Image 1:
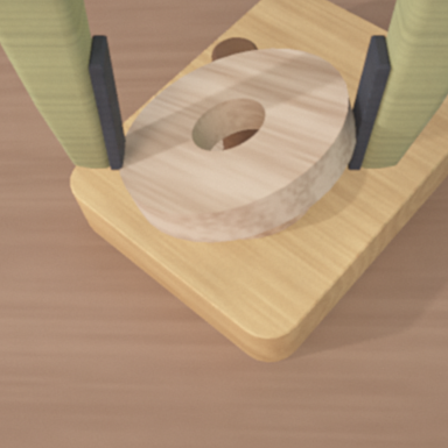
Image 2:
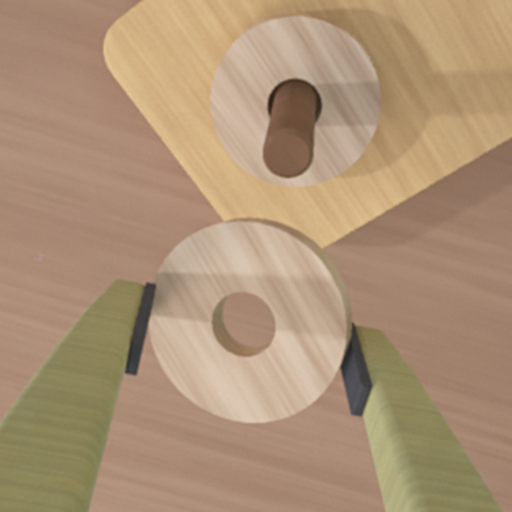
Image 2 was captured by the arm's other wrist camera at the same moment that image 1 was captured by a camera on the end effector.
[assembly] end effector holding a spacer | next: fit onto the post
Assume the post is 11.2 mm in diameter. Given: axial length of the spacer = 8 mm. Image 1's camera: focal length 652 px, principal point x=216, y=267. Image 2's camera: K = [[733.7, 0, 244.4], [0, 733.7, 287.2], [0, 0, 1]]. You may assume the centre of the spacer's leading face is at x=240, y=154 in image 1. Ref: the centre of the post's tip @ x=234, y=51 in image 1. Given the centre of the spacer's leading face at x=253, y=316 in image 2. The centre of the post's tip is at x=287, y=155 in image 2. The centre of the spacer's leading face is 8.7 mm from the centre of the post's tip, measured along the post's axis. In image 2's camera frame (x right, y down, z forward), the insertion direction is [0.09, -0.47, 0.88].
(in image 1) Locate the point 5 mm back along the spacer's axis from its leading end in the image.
x=232, y=135

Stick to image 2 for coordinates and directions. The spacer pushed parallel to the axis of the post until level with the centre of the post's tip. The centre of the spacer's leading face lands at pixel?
x=256, y=298

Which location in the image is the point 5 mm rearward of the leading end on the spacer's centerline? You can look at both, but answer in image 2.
x=246, y=321

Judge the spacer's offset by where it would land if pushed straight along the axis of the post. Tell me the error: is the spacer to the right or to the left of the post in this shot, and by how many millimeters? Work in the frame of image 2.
To the left, 2.0 millimeters

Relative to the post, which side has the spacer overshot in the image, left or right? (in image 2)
Left

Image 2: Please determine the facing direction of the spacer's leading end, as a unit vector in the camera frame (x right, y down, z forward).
[0.29, -0.20, 0.94]

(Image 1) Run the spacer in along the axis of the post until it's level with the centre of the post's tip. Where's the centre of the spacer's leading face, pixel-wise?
x=243, y=179

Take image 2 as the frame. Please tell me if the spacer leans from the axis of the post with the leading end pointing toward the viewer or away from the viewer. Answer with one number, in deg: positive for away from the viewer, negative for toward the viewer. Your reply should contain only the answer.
+14

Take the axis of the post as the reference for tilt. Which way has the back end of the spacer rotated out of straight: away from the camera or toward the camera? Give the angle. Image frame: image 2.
Toward the camera, 14°

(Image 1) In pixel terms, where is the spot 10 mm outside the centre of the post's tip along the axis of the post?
x=231, y=17

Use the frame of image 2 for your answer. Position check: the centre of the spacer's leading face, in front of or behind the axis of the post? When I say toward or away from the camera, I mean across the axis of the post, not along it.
Behind

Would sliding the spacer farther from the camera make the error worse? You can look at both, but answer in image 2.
Yes

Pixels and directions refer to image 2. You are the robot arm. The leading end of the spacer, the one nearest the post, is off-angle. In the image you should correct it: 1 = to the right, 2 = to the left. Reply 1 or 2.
2

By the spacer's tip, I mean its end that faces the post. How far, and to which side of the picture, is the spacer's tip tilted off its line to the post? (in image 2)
13° to the right

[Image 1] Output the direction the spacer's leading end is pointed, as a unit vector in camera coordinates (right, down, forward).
[0.34, 0.60, 0.72]
